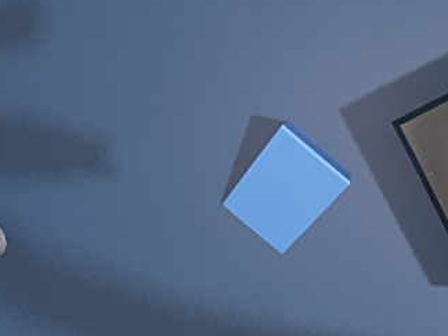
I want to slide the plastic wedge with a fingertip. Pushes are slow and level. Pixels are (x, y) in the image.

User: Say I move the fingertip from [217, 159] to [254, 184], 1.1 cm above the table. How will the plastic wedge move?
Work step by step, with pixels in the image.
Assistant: In the image, it goes mostly right.
The center of mass is at [293, 180].
The push's line passes below the center of mass.
Pushing right, below the center of mass, turns it counterclockwise.
Answer: It slides, and turns counterclockwise by about 15° (seen from above).
